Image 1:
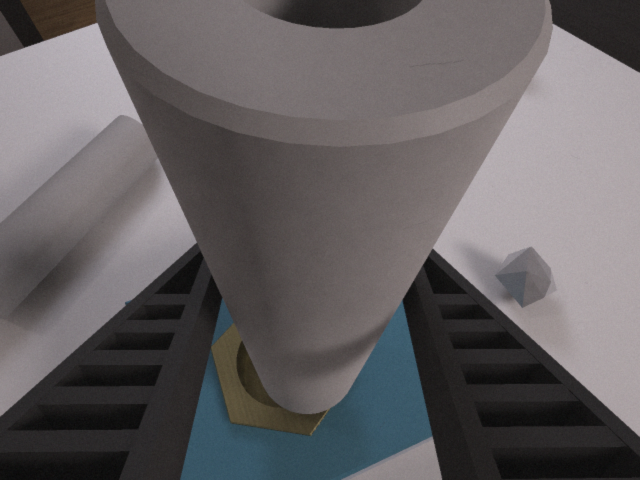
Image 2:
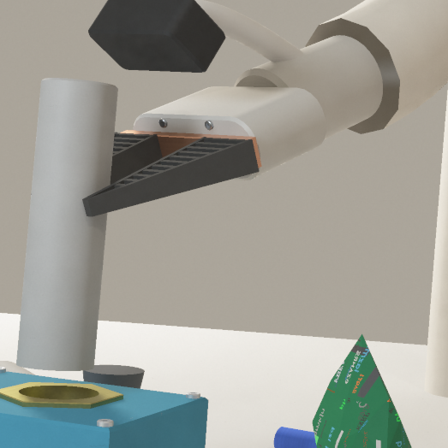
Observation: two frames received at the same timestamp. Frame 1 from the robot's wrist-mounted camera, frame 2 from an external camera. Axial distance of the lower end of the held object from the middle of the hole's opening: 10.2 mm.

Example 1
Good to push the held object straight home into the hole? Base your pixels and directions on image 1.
No. Swing the held object's top 2 degrees up in the image, pivoting on its leading end. Shift the held object 9 mm left and 4 mm up in the image. Then guide it straight in.
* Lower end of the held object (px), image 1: x=307, y=360
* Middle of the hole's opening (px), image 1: x=283, y=357
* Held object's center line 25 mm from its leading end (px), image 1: x=308, y=341
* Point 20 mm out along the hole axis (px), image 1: x=279, y=341
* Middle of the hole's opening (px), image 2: x=59, y=392
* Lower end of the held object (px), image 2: x=55, y=366
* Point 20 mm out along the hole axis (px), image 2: x=62, y=348
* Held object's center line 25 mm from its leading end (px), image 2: x=60, y=311
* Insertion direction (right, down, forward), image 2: [-0.07, 1.00, 0.01]
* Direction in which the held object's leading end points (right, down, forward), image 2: [-0.08, 1.00, -0.03]
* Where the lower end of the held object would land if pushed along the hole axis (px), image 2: x=53, y=388
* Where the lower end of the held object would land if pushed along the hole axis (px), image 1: x=308, y=368

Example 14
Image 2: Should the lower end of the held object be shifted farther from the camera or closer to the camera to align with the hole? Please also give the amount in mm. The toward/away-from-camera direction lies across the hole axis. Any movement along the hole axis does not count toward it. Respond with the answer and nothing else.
10 mm closer

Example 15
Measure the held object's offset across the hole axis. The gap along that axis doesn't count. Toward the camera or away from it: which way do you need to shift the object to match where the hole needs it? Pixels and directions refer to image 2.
Toward

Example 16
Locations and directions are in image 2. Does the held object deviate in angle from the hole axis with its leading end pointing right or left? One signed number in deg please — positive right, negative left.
-1
